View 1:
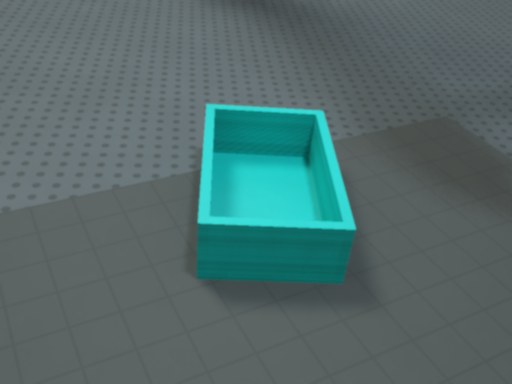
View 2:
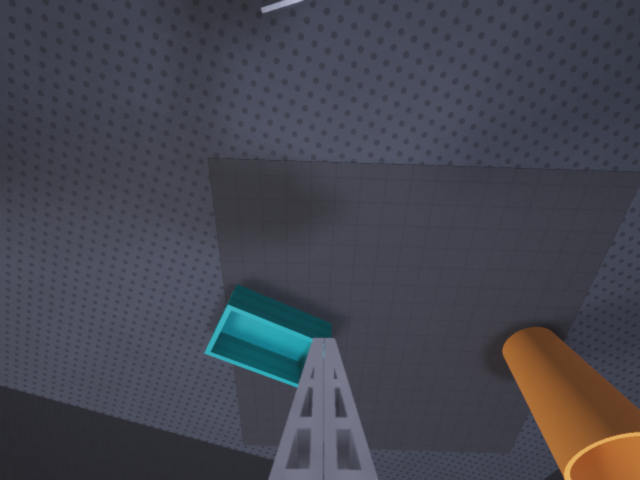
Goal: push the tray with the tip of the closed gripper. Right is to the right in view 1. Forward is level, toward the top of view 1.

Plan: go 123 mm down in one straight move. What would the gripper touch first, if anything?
Nothing
